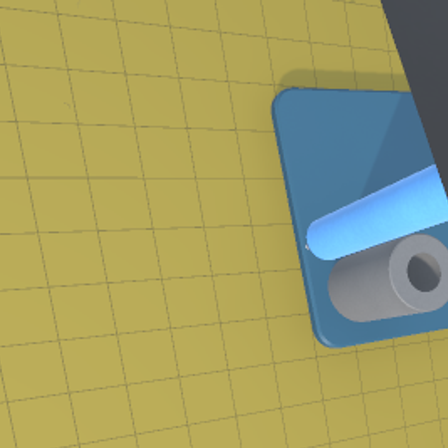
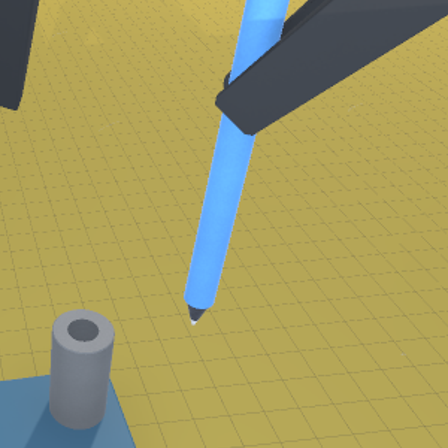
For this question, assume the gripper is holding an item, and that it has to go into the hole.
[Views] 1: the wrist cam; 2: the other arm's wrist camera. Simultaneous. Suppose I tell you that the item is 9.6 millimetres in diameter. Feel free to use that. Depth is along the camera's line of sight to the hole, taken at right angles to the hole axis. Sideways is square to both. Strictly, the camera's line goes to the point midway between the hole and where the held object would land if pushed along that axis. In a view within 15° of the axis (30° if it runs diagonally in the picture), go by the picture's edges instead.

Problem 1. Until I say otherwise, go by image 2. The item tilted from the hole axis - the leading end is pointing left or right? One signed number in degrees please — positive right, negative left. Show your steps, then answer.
Leading end at (193, 324)
50 mm back along its center line: (221, 200)
If it were straight, that would be at (220, 200)
The difference has a component of 1.3 px right
At about 3.64 px/mm, that's 1.3 / 3.64 = 0.4 mm
Its rear end leans asin(0.4 / 50) = 0° that way
Final answer: 0
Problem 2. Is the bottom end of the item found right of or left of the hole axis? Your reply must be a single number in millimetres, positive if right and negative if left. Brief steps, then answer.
Leading end at (193, 324), hole at (83, 330)
Gap along the axis ≈ 6.0 mm
Pushed straight in, it lands at (190, 336)
Its miss has a component of 106.9 px right
Scale that way ≈ 3.0 px/mm
Offset = 106.9 / 3.0 = 35.6 mm
Final answer: +35.6
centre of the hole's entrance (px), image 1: (424, 272)
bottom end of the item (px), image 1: (307, 246)
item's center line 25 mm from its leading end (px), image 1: (351, 229)
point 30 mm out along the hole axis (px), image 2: (88, 263)
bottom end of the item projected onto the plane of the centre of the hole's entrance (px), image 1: (298, 250)
